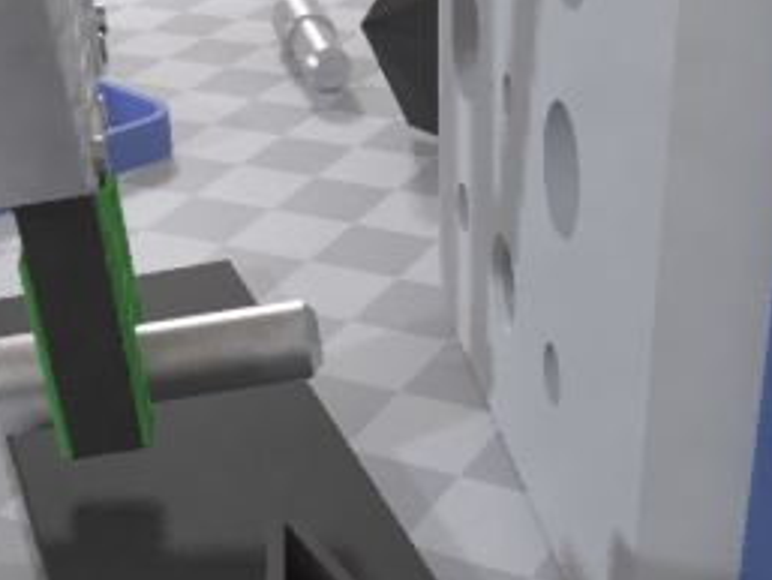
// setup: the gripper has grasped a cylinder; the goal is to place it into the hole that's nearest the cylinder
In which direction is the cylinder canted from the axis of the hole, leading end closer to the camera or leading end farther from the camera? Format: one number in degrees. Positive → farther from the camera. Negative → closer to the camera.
-2

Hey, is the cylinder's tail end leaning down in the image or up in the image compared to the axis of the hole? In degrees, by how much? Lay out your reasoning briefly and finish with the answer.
Leading end at [318, 336]
30 mm back along its center line: [120, 368]
If it were straight, that would be at [118, 355]
The difference has a component of 12.4 px down in the image
At about 6.72 px/mm, that's 12.4 / 6.72 = 1.8 mm
Its tail end leans asin(1.8 / 30) = 3° that way, so its leading end points up in the image
Final answer: down, 3°

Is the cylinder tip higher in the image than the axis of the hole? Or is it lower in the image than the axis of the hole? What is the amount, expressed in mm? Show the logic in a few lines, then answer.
Leading end at [318, 336], hole at [503, 282]
Gap along the axis ≈ 29.0 mm
Pushed straight in, it lands at [509, 318]
Its miss has a component of 36.1 px down in the image
Scale that way ≈ 6.63 px/mm
Offset = 36.1 / 6.63 = 5.4 mm
Final answer: lower, 5.4 mm

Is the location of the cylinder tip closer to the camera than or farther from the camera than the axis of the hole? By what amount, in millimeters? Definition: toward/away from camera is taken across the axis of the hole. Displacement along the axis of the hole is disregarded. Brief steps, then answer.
Leading end at [318, 336], hole at [503, 282]
Gap along the axis ≈ 29.0 mm
Pushed straight in, it lands at [509, 318]
Its miss has a component of 3.2 px closer to the camera
Scale that way ≈ 1.41 px/mm
Offset = 3.2 / 1.41 = 2.3 mm
Final answer: closer, 2.3 mm

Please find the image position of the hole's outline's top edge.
[499, 240]

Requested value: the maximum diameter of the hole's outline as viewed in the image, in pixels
84 px

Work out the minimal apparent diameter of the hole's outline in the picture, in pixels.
18 px

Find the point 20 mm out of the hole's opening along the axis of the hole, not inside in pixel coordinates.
[372, 295]

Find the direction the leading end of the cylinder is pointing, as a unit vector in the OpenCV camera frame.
[0.99, -0.16, 0.01]
